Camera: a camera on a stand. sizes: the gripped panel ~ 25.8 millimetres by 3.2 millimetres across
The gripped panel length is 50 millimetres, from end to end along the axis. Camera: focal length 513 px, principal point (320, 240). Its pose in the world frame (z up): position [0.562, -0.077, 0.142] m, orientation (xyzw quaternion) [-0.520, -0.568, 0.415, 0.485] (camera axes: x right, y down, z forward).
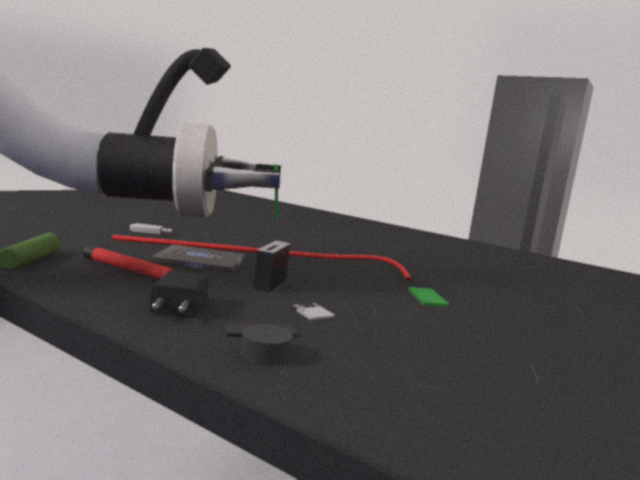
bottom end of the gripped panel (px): (276, 217)
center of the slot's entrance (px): (272, 247)
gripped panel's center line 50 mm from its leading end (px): (276, 164)
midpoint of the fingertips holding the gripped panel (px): (280, 176)
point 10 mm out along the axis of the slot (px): (273, 237)
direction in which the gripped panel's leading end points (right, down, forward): [-0.01, 0.98, 0.18]
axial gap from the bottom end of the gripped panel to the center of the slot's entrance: 29.2 mm
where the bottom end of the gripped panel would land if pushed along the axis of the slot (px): (273, 247)

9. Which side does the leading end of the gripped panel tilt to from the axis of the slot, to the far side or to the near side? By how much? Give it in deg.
near side, 0.6 degrees

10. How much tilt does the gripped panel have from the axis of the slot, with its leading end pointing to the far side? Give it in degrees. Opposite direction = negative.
-0.6

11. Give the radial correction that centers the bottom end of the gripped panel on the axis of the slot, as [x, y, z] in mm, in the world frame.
[-0.2, -0.9, 0.0]

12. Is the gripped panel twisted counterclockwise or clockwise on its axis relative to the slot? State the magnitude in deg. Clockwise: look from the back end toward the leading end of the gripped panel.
counterclockwise, 17.9 degrees

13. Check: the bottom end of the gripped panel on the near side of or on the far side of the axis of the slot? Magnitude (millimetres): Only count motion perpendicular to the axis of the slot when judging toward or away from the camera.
Hard to tell from this view: probably between 4.0 mm to the near side and 15.0 mm to the far side. I'd look again from closer, or from another side.

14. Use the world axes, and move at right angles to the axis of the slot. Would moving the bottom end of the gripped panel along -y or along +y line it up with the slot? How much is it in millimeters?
-y, 0.9 mm

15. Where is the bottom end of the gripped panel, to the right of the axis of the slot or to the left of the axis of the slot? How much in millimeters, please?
right, 0.9 mm

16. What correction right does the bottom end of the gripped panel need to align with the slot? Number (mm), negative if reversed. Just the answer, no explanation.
-0.9

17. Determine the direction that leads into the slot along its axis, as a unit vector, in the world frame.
[0.00, 0.00, -1.00]

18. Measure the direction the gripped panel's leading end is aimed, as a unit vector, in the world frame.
[0.00, 0.11, -0.99]
